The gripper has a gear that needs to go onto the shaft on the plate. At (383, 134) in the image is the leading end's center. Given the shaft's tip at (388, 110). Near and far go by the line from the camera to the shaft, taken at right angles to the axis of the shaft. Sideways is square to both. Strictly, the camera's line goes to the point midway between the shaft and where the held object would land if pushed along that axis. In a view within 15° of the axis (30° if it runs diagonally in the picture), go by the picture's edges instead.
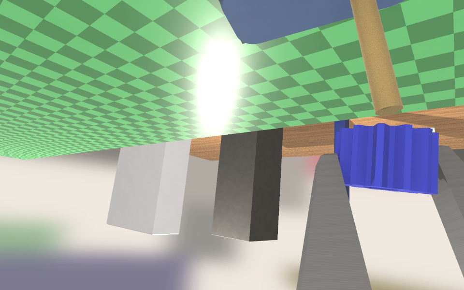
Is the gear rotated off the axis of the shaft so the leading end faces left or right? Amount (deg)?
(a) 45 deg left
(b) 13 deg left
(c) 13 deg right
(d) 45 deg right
c

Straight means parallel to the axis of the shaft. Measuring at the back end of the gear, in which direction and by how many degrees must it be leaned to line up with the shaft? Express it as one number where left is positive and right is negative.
-13°

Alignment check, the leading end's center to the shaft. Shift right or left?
right

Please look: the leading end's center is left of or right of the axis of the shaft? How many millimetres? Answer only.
left, 4 mm

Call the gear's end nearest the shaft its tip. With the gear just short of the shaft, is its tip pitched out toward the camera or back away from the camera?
Out toward the camera
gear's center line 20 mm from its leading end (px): (381, 180)
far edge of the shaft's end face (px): (389, 114)
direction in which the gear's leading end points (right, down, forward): [0.12, -0.98, 0.13]
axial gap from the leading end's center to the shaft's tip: 10 mm
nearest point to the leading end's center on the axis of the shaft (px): (394, 133)
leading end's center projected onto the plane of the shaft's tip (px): (378, 111)
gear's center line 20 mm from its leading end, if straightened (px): (394, 180)
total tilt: 13 deg
